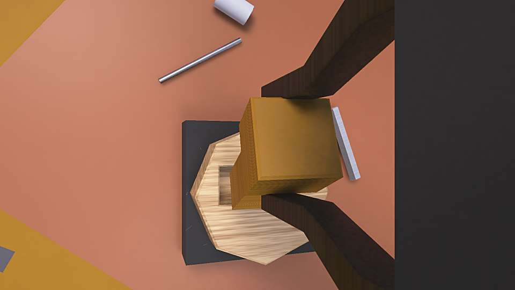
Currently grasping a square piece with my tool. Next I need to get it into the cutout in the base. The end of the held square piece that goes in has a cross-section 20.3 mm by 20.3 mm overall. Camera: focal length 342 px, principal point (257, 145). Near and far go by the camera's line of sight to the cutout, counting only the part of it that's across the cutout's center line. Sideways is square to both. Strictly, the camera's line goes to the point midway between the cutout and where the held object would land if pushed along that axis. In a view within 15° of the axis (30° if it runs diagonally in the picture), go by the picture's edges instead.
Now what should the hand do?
Swing the square piece's back end 15.8° toward the bottom of the picture and 13.0° to the far side, pivoting on its tip. Then push it straight in.

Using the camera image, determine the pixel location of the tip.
(249, 190)

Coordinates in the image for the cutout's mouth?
(238, 185)

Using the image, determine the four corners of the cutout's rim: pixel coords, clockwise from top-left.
(219, 166), (256, 165), (256, 203), (219, 205)

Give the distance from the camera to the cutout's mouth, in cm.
21.0 cm

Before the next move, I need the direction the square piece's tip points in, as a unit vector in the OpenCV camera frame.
[-0.21, 0.34, 0.92]

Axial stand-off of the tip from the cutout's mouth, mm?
23 mm

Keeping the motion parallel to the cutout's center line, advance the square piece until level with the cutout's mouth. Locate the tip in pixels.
(238, 185)

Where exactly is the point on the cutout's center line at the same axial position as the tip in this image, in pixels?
(249, 189)
